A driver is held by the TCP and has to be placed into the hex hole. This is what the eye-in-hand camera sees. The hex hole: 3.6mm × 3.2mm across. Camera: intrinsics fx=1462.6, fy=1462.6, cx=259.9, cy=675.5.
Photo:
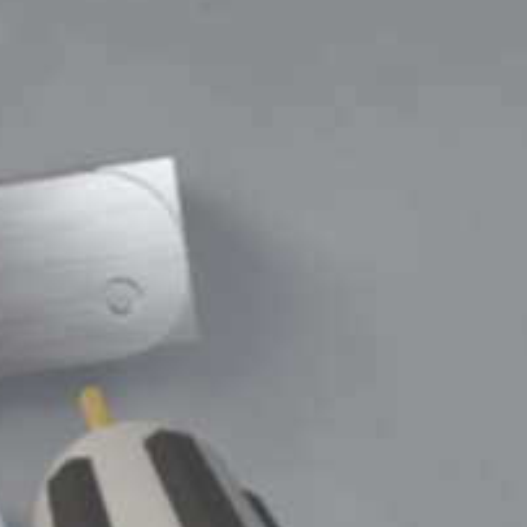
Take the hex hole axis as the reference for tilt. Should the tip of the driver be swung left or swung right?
It should be swung right.
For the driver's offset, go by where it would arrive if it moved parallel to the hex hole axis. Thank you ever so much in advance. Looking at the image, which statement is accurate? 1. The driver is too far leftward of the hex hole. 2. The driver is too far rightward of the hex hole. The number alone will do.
1
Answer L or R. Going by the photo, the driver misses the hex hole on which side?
L
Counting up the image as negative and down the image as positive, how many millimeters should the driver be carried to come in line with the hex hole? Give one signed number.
-5 mm
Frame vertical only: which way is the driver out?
Toward the bottom
